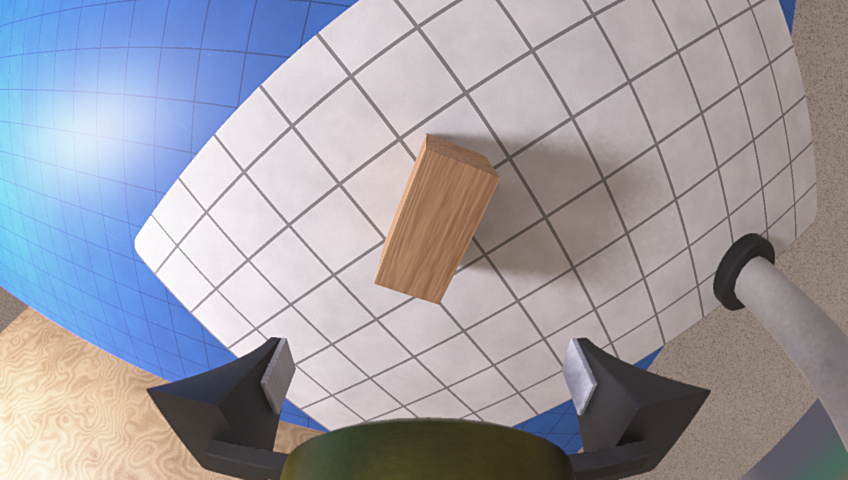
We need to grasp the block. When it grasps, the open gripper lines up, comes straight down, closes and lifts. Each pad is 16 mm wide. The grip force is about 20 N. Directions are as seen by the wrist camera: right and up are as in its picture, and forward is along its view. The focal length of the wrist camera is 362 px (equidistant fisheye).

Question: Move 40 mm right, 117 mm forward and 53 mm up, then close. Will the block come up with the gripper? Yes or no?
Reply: No

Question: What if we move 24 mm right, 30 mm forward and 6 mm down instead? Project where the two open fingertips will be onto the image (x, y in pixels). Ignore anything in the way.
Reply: (367, 348) and (586, 343)

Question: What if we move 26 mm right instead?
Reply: (360, 357) and (624, 347)

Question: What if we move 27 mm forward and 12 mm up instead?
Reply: (311, 308) and (544, 308)

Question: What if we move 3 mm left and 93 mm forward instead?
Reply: (340, 308) and (504, 308)

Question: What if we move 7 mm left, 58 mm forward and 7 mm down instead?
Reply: (317, 333) and (510, 334)

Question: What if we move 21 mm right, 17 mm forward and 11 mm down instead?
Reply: (355, 367) and (591, 361)

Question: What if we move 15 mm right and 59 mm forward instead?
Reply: (358, 320) and (550, 319)

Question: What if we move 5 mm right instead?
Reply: (305, 354) and (578, 352)
